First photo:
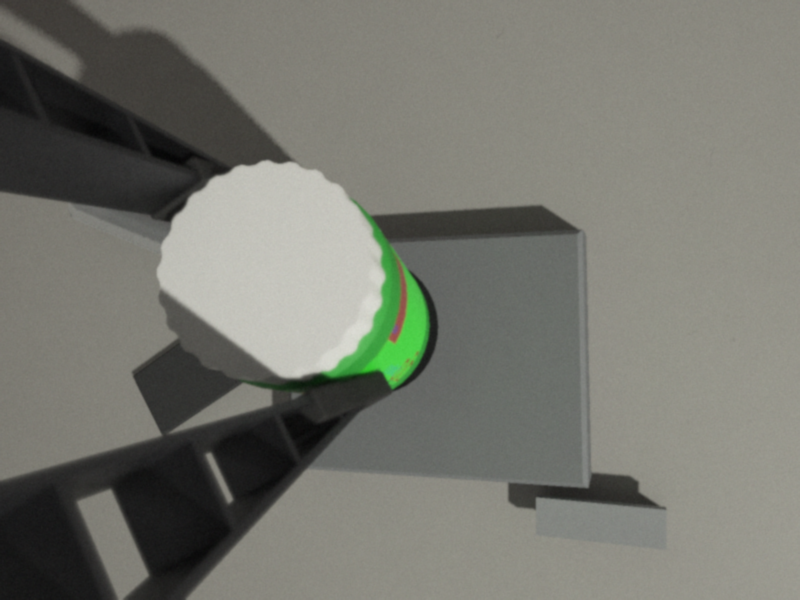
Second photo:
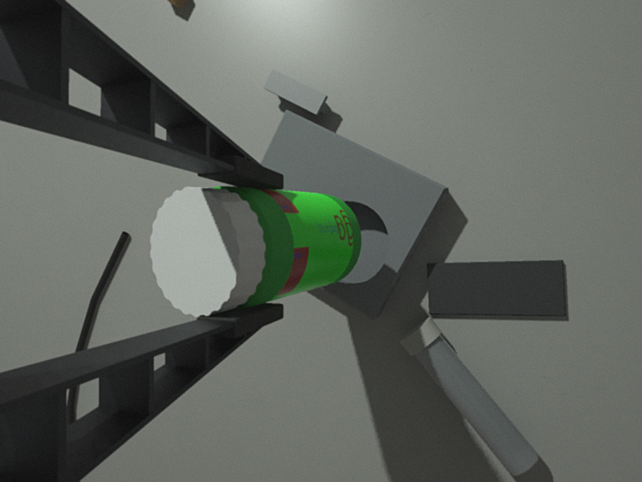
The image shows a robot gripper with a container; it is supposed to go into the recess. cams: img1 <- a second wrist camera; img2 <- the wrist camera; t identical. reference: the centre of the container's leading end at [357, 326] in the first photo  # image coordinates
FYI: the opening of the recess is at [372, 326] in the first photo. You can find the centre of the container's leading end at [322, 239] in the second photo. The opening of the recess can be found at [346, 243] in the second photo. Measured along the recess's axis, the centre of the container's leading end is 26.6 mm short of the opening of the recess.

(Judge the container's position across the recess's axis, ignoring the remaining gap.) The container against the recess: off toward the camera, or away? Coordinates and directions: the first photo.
toward the camera

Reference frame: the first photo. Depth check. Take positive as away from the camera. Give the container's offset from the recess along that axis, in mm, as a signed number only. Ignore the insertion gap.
-5.3

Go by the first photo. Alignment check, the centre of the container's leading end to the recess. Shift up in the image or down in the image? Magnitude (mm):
Down, 0.5 mm

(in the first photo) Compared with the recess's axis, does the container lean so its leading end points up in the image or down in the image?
Down

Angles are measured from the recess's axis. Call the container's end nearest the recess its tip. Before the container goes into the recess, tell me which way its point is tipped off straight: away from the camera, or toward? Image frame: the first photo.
Away

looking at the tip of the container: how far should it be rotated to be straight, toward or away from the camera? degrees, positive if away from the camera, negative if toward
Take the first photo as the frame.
-11°
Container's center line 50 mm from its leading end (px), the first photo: [310, 296]
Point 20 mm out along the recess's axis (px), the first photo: [349, 328]
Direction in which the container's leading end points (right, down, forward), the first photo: [0.15, 0.18, 0.97]
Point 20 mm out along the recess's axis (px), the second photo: [336, 242]
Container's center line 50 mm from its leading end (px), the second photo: [255, 245]
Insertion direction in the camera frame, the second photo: [0.32, 0.01, 0.95]
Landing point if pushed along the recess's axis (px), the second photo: [337, 240]
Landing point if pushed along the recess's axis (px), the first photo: [387, 323]
